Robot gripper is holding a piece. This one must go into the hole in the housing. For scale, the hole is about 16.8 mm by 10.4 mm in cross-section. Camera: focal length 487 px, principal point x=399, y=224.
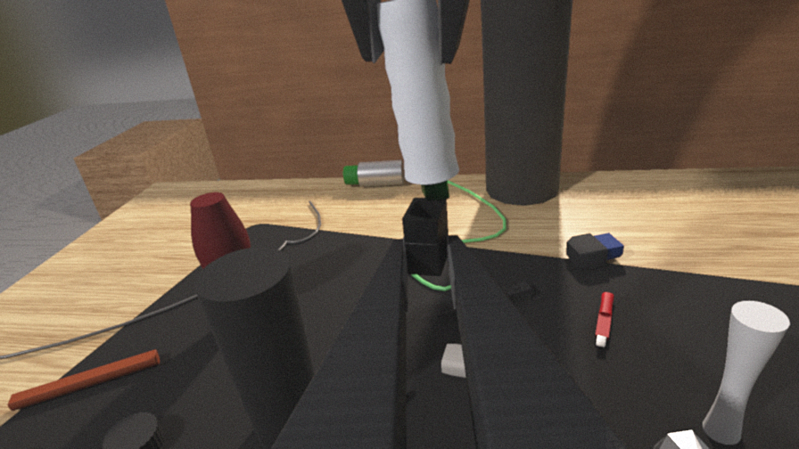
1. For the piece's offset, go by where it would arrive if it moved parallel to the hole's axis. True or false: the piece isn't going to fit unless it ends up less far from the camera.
True

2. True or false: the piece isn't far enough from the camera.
False

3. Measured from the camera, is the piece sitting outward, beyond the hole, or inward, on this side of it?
Outward

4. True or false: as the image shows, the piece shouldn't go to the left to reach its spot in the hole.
False

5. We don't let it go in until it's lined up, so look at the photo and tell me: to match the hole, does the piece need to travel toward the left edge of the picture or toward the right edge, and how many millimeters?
Toward the left edge, 4.1 mm

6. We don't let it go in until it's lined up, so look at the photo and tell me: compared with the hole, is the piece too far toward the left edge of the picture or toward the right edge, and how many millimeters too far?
Toward the right edge, 4.1 mm

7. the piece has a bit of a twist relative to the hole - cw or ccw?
ccw

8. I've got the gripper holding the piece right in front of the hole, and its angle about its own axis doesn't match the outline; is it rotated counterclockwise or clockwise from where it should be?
It's rotated 23.0° counterclockwise from where it should be.

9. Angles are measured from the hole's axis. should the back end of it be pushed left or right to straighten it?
right
